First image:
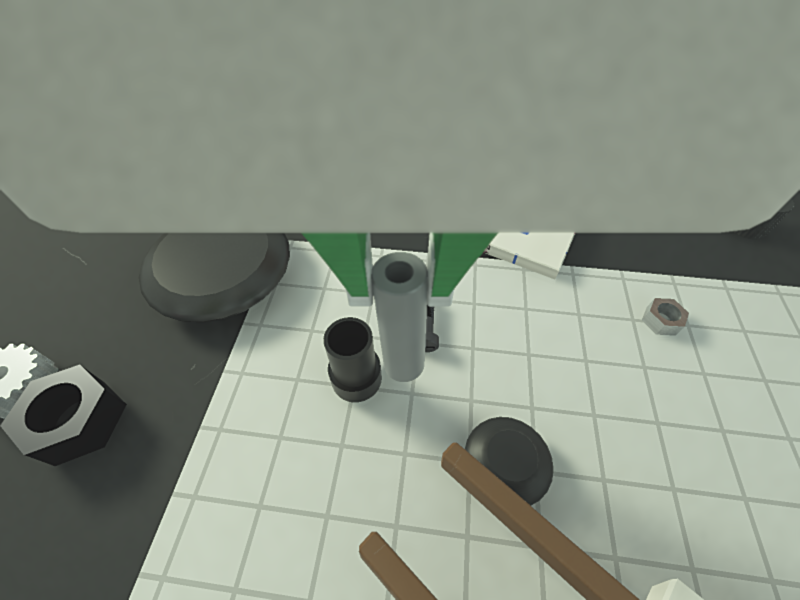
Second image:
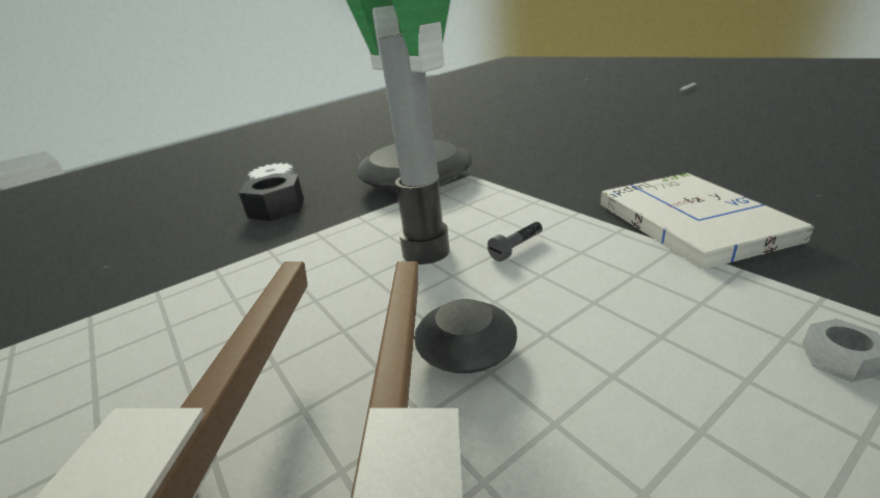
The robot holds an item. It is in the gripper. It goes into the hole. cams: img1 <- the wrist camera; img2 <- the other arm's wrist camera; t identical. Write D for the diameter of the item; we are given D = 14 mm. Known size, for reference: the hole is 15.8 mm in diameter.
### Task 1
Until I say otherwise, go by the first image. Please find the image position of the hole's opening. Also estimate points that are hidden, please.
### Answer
[348, 337]
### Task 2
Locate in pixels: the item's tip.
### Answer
[404, 363]
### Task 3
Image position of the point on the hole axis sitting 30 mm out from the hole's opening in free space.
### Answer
[338, 290]
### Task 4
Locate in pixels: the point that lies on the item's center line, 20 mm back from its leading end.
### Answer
[402, 332]
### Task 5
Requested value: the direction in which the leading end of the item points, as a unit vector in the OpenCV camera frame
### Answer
[0.03, 0.58, 0.81]
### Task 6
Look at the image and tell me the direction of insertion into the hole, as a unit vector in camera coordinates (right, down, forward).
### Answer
[0.01, 0.58, 0.81]
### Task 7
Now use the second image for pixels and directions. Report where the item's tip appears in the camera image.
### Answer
[419, 179]
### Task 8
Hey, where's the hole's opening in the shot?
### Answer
[416, 179]
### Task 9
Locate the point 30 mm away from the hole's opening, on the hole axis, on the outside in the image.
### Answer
[407, 109]
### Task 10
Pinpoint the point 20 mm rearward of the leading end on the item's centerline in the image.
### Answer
[412, 125]
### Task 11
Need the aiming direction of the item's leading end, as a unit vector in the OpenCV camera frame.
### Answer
[0.12, 0.87, 0.48]
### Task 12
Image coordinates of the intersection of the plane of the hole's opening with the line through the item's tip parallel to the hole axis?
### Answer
[423, 203]
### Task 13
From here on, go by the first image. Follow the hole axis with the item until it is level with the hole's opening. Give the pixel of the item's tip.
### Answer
[404, 375]
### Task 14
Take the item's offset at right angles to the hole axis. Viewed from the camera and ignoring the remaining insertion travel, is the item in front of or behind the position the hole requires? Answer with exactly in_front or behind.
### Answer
in_front
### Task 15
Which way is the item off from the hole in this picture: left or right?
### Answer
right
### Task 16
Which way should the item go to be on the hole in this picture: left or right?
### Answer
left
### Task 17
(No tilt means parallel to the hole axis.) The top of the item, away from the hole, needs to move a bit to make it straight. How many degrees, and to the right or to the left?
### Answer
1.6° to the right
